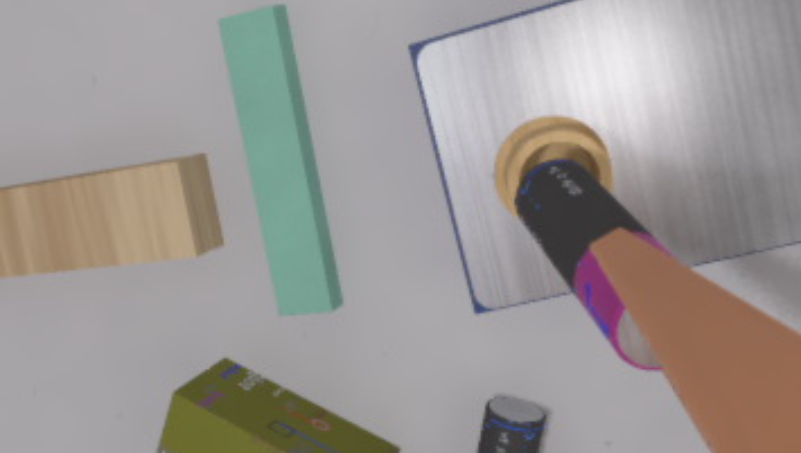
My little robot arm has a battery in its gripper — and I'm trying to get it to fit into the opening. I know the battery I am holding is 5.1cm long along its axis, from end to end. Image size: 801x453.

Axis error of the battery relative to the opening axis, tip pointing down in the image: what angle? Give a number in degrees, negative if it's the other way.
-14

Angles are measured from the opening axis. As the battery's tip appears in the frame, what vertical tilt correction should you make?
Tip tilted down

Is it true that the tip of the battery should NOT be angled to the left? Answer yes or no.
yes

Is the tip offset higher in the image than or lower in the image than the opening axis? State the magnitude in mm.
lower, 1.3 mm

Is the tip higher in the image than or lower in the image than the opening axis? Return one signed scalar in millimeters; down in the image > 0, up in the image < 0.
1.3

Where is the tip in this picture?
(554, 196)

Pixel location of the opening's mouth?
(559, 180)

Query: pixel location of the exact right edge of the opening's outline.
(600, 181)

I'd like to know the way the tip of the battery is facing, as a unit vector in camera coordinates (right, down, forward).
[-0.02, -0.43, 0.90]

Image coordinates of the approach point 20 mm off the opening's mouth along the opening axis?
(570, 192)

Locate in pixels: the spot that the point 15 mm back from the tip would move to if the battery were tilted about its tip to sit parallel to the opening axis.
(562, 206)

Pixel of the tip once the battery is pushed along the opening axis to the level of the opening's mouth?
(546, 187)
